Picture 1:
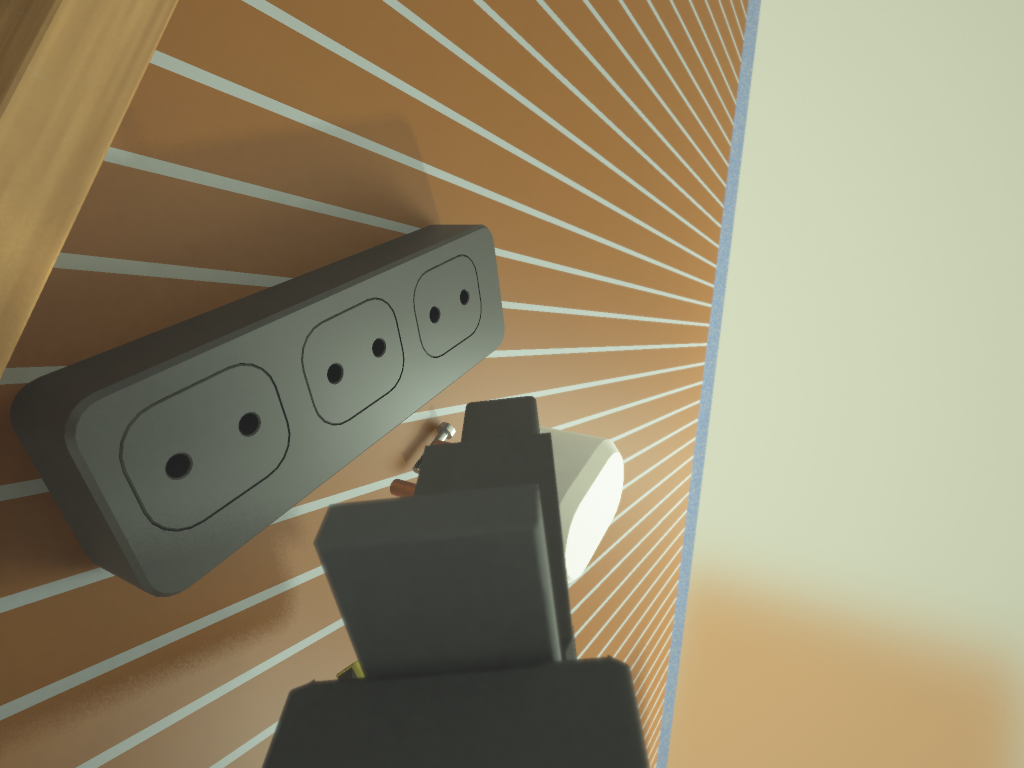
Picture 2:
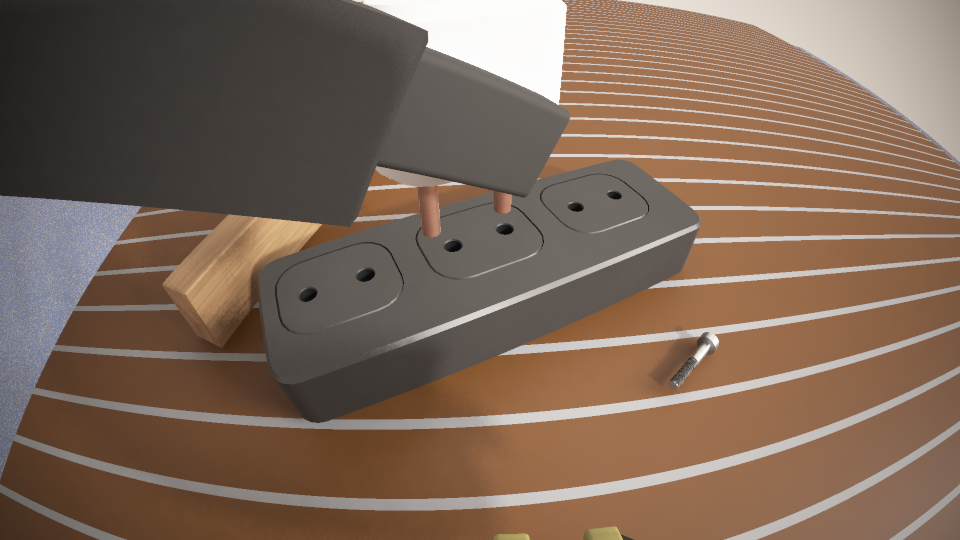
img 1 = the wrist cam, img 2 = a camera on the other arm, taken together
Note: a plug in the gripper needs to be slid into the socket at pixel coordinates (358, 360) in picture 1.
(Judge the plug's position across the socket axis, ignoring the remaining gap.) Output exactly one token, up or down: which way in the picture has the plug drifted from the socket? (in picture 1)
down
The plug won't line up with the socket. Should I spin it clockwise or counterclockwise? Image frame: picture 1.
Spin it 2° clockwise.
